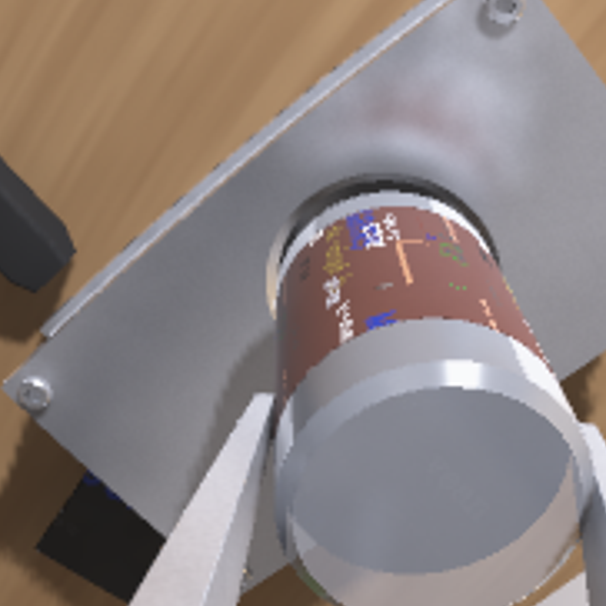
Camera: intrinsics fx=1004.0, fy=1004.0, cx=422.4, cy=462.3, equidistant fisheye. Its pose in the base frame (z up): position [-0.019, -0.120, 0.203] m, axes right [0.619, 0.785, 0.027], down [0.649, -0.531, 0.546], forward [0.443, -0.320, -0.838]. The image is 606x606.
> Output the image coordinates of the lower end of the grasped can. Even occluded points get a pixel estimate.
x=386, y=293
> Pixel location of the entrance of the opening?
x=383, y=285
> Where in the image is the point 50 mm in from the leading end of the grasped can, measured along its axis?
x=423, y=447
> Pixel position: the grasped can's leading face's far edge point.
x=385, y=380
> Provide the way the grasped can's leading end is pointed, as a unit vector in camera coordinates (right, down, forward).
[-0.12, -0.53, 0.84]
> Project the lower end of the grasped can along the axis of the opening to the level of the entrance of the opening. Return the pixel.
x=386, y=264
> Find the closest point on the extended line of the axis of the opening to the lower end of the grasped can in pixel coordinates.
x=383, y=316
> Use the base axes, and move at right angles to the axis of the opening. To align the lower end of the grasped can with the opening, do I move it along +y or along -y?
-y
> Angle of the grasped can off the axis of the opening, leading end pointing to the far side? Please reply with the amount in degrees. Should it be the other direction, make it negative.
1
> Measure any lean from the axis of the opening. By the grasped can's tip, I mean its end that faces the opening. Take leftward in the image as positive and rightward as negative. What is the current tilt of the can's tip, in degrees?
6°
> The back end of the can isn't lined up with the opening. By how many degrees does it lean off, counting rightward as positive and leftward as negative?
+6°
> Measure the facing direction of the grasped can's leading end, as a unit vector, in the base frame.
[-0.05, -0.08, -1.00]
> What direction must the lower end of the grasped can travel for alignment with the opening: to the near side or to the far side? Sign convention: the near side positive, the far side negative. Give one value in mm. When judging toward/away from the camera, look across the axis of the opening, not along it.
-4.2
